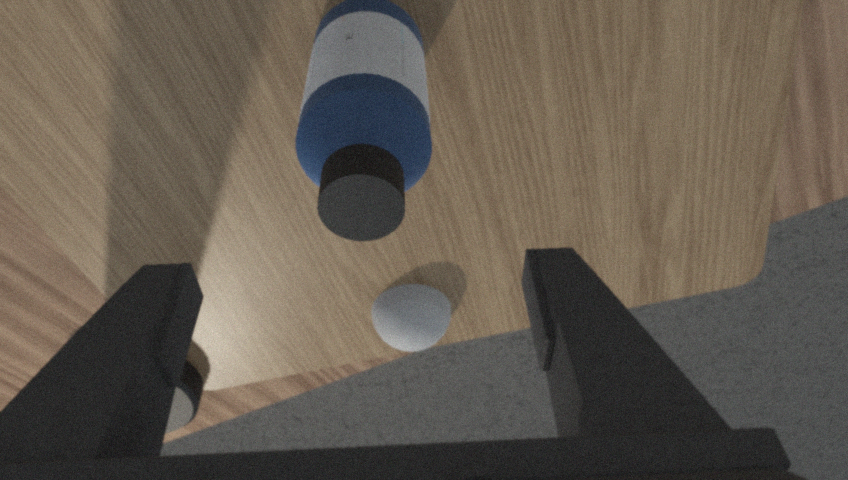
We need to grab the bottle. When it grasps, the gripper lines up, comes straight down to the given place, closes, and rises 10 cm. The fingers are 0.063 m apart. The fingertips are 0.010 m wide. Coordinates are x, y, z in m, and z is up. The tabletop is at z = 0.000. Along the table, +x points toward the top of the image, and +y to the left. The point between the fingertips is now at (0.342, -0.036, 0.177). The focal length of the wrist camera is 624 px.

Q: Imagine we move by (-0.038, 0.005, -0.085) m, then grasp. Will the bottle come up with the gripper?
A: Yes.
